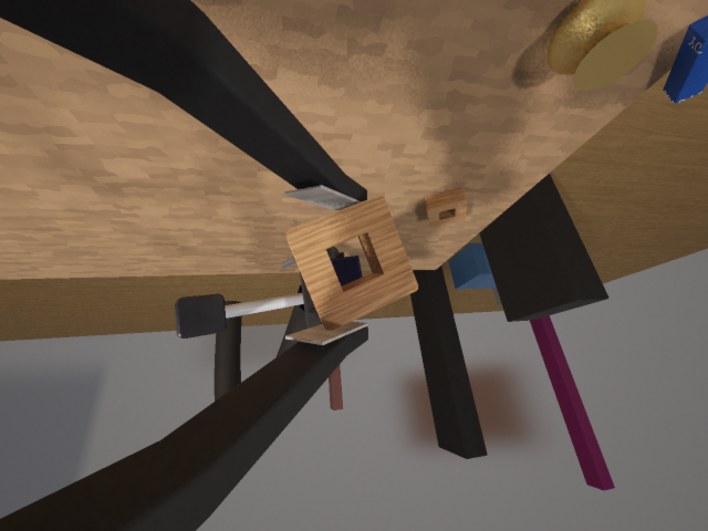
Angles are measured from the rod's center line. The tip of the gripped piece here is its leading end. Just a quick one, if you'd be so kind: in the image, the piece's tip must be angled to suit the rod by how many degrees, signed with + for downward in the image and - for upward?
+15°

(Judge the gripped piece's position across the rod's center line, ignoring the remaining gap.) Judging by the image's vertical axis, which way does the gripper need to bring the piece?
Down

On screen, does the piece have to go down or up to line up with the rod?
Down

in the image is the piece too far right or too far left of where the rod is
too far left

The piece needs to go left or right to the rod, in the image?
Right

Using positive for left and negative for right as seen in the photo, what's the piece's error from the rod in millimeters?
+2 mm

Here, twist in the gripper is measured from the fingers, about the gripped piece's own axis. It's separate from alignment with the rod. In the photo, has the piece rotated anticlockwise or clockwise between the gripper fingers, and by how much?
It has rotated 22° anticlockwise between the fingers.

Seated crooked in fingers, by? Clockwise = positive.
-22°

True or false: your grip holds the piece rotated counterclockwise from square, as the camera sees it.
True

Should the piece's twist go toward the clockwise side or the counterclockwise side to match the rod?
clockwise

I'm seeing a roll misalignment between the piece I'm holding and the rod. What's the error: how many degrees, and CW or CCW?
16° CCW

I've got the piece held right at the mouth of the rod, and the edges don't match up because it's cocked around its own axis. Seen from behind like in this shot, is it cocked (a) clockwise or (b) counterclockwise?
b
